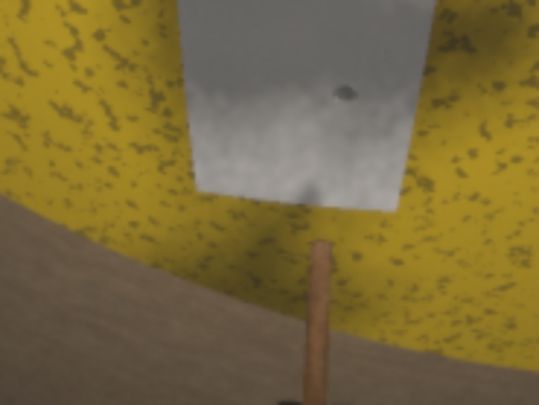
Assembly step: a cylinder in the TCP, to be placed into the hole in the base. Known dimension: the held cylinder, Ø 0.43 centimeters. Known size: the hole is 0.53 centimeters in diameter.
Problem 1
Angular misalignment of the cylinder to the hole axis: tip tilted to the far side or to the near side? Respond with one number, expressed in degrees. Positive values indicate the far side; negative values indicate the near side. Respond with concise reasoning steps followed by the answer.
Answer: If it were straight, the cylinder would be seen about 56° from end-on
It's seen about 64° from end-on
Its tail end leans 64 - 56 = 8° to the far side, so its tip points to the near side
Answer: -8
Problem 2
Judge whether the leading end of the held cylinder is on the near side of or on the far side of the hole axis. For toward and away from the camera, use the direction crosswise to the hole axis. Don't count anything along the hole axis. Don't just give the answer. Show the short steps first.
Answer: Tip at [321, 239], hole at [345, 94]
Gap along the axis ≈ 40.2 mm
Pushed straight in, it lands at [333, 108]
Its miss has a component of 14.9 px to the far side
Scale that way ≈ 2.82 px/mm
Offset = 14.9 / 2.82 = 5.3 mm
Answer: Far side
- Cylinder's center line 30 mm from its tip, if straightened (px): [310, 367]
